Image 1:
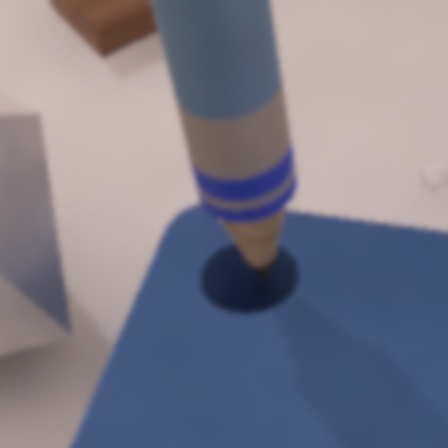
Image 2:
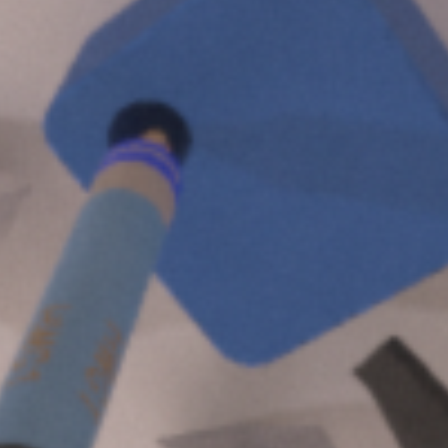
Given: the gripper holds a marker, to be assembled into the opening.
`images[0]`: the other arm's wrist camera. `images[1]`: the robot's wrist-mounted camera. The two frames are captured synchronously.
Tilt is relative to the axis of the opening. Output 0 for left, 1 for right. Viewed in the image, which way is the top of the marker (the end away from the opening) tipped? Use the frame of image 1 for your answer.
0
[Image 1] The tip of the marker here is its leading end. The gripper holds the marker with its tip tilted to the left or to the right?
The tip is tilted to the right.
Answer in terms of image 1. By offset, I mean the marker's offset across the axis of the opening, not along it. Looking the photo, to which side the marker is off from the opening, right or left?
Right
